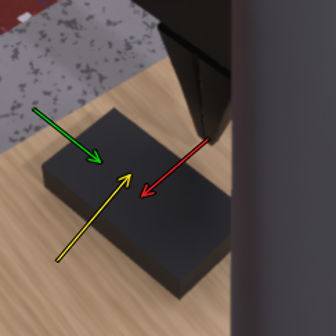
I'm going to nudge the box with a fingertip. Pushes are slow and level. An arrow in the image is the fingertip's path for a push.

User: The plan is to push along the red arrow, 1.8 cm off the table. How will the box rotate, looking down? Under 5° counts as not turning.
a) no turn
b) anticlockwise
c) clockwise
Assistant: a
